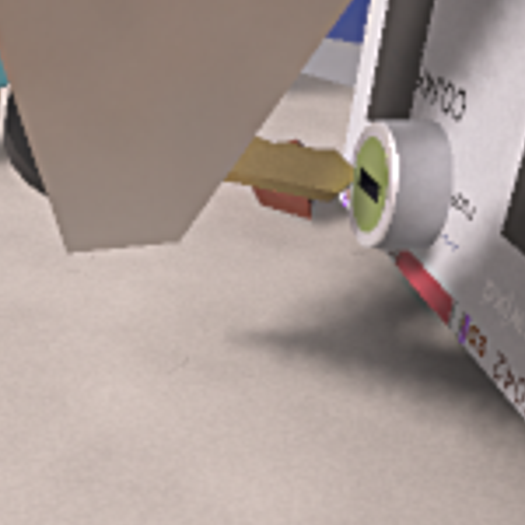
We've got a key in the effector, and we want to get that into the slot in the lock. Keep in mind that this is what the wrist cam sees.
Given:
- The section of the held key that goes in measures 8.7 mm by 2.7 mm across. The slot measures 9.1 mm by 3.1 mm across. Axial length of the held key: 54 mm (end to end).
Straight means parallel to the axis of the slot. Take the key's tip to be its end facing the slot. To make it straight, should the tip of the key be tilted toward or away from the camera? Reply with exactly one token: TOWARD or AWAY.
TOWARD
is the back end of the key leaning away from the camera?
no
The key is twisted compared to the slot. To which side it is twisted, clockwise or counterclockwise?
Clockwise
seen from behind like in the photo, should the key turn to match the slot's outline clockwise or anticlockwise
anticlockwise
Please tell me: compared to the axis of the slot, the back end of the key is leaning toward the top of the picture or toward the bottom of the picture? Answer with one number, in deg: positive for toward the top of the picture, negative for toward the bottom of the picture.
+10
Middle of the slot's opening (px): (369,185)
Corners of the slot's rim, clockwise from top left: (361,166), (381,185), (377,205), (357,184)
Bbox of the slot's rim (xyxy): [357, 166, 381, 205]
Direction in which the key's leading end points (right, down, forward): [0.97, 0.16, 0.18]
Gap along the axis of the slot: 0.002 m
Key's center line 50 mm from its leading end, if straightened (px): (28,172)
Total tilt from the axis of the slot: 11 degrees
